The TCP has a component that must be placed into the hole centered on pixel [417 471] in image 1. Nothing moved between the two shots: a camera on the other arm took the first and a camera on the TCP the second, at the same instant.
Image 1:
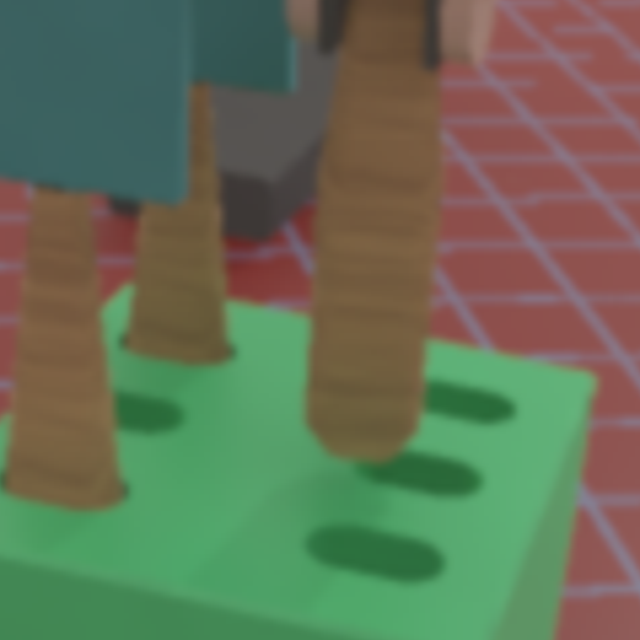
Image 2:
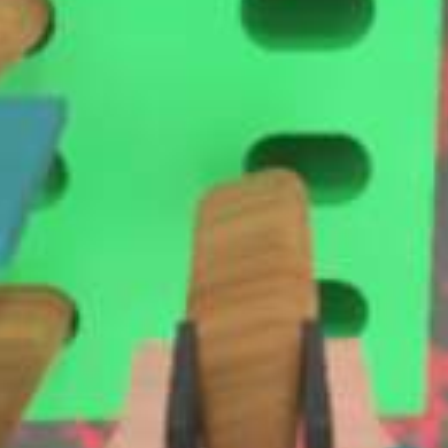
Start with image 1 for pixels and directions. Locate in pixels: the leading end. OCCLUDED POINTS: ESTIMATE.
[359, 450]
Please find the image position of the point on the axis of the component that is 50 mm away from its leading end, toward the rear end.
[388, 81]
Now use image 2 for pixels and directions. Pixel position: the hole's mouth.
[307, 170]
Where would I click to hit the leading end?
[251, 193]
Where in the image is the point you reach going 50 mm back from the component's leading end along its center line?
[250, 361]
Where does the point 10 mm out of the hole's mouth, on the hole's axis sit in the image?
[309, 195]
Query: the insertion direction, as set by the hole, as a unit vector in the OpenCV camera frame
[0.01, -0.46, 0.89]
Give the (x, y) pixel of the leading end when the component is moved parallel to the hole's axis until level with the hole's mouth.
[251, 187]
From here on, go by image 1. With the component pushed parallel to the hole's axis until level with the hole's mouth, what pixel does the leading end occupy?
[357, 467]
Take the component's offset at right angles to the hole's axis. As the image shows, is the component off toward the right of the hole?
No
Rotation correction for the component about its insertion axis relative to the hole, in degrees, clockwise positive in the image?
+15.3
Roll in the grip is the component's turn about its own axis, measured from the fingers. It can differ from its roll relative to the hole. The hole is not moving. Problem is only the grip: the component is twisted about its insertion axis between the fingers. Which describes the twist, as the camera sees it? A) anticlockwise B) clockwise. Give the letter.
A
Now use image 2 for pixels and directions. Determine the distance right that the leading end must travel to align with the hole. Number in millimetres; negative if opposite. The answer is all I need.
7.6
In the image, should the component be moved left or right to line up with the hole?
Right
